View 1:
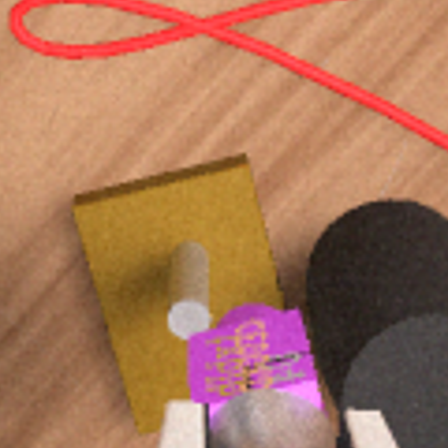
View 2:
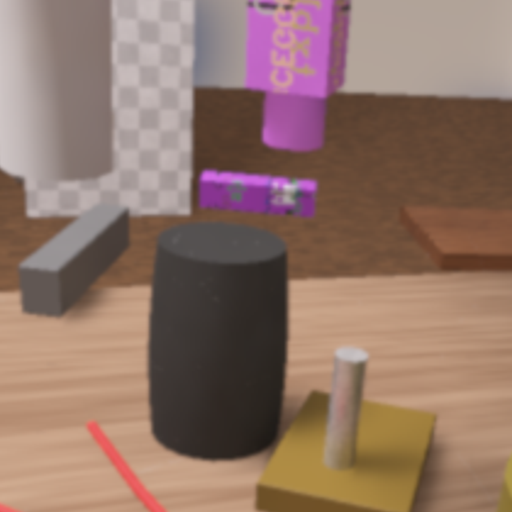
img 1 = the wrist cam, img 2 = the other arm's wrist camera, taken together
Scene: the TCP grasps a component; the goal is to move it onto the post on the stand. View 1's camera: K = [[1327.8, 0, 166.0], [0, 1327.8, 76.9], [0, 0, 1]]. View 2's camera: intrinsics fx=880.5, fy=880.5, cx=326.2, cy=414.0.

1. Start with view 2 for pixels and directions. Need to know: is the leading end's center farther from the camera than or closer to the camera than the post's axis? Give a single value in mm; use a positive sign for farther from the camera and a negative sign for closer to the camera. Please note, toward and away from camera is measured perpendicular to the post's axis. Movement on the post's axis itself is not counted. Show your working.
View 2: leading end at (292, 143), post at (351, 354)
View 1: leading end at (253, 340), post at (188, 319)
Let g be the gap along the axis, d the offset away from view 2's camera, and s the offset to the right in view 2
s ≈ -20.2 mm
In view 2 it looks 47.3 mm out along the axis: 0.91 g + 0.41 d + 0.02 s = 47.3
In view 1 it looks 3.5 mm out along the axis: 0.41 g + 0.81 d + 0.41 s = 3.5
Solving: g = 59.4 mm, d = -15.5 mm
Final answer: -15.5
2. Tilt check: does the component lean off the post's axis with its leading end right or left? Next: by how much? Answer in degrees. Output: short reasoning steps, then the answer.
Leading end at (292, 143)
20 mm back along its center line: (298, 52)
If it were straight, that would be at (299, 52)
The difference has a component of 1.4 px left
At about 4.48 px/mm, that's 1.4 / 4.48 = 0.3 mm
Its tail end leans asin(0.3 / 20) = 1° that way, so its leading end points right
Final answer: 1° right
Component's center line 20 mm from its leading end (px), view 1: (260, 393)
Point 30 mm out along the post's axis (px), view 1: (188, 383)
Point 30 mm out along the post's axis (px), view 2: (363, 252)
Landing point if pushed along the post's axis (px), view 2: (275, 371)
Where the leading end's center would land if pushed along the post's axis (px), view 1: (240, 220)
